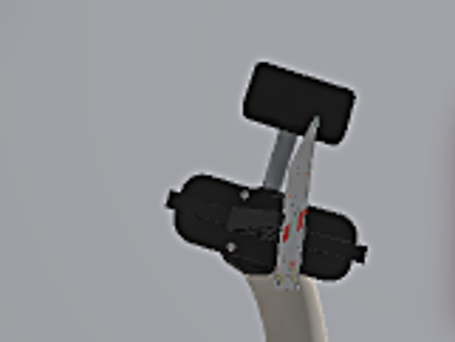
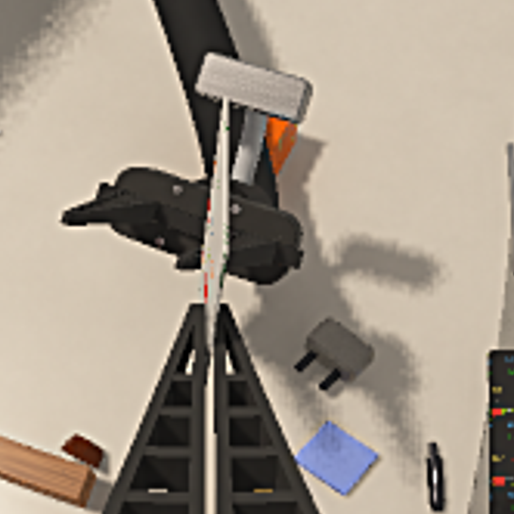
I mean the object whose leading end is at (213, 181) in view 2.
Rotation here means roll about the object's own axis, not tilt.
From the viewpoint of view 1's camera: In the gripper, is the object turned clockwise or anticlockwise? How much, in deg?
7 deg anticlockwise
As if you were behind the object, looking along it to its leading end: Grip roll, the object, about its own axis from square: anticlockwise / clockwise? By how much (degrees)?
7 deg clockwise
